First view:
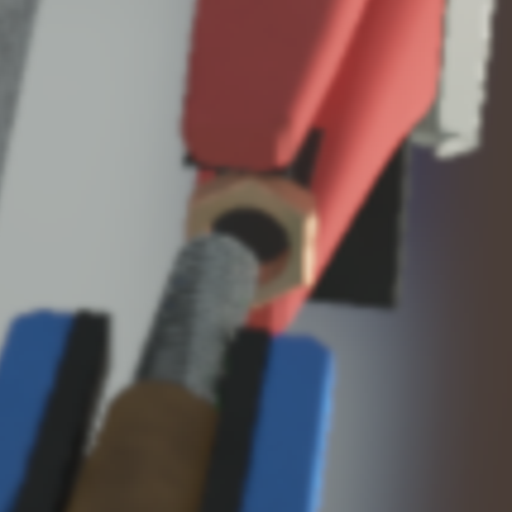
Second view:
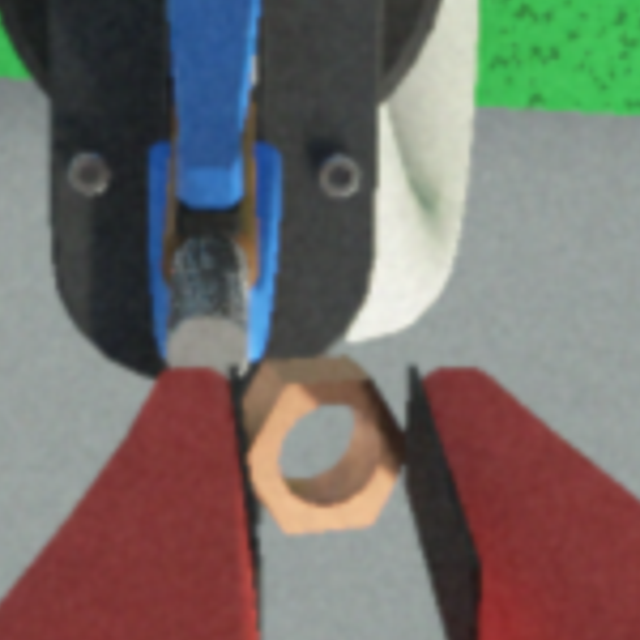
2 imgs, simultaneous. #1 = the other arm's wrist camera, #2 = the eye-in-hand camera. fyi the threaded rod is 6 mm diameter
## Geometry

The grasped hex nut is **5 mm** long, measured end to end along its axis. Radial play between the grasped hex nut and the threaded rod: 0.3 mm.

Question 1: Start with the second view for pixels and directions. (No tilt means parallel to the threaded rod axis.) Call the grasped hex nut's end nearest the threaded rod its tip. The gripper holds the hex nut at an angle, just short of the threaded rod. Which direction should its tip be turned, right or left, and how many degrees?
Right, 16.1 degrees
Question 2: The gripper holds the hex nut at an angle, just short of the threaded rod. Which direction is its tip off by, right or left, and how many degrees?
Left, 16.1 degrees
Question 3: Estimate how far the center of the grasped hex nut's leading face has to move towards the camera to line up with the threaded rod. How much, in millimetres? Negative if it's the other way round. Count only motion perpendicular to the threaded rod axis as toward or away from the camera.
0.5
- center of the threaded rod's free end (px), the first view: (216, 267)
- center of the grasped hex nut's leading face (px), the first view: (247, 247)
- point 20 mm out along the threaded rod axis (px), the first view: (263, 121)
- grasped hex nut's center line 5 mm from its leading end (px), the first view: (252, 226)
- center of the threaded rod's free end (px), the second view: (207, 353)
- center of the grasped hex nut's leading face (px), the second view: (304, 428)
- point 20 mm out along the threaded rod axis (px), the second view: (204, 480)
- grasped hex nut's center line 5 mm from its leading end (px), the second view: (329, 455)
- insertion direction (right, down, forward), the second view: [0.04, -0.26, 0.97]
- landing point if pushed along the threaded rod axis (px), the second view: (298, 358)
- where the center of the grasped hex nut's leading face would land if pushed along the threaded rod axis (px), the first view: (219, 337)
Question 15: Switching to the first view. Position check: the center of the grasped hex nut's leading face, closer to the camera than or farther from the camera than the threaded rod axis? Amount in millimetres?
farther, 6.1 mm
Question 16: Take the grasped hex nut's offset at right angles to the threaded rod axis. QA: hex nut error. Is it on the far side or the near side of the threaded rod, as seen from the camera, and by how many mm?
Far side, 6.1 mm
